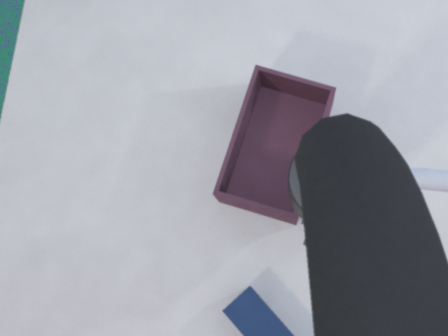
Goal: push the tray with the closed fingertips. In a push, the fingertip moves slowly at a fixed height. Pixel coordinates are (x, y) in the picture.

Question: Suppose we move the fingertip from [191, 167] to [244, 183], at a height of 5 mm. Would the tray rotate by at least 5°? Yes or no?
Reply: Yes
